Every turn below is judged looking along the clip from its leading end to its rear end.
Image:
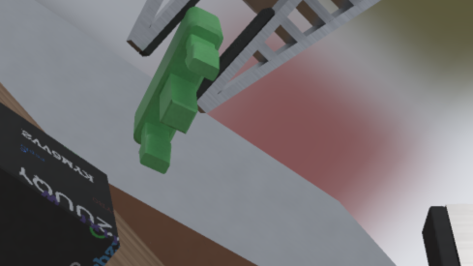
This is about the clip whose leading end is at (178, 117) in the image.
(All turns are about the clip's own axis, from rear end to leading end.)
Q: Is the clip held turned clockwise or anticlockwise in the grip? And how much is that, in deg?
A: 19 deg anticlockwise
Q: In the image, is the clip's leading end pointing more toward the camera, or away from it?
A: Toward
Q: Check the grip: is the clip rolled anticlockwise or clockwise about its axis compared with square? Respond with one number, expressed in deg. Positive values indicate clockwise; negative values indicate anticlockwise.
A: -19
